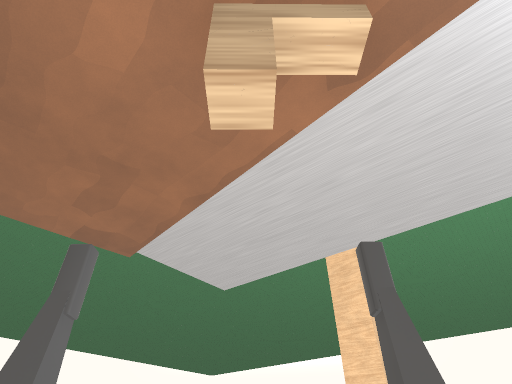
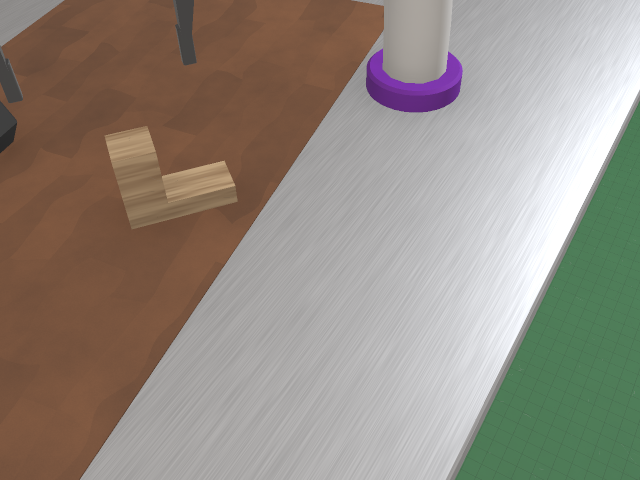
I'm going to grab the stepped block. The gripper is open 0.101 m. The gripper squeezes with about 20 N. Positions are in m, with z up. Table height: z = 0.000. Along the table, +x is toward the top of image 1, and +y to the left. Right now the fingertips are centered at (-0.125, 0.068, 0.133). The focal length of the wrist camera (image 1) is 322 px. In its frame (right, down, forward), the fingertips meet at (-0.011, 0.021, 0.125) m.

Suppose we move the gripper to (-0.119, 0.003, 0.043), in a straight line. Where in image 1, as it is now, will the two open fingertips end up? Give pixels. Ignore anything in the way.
(260, 93) and (445, 93)

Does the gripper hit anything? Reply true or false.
true

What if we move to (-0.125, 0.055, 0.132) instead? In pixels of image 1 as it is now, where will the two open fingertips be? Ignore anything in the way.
(132, 246) and (391, 243)

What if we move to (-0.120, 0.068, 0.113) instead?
(105, 200) and (350, 199)

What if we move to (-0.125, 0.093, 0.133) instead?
(31, 250) and (293, 248)

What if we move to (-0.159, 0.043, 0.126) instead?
(180, 270) and (389, 268)

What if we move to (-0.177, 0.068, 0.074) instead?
(156, 204) and (317, 203)

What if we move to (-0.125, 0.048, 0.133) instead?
(149, 246) and (410, 244)

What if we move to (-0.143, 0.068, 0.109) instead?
(125, 221) and (337, 219)

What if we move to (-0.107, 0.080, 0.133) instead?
(41, 222) and (337, 219)
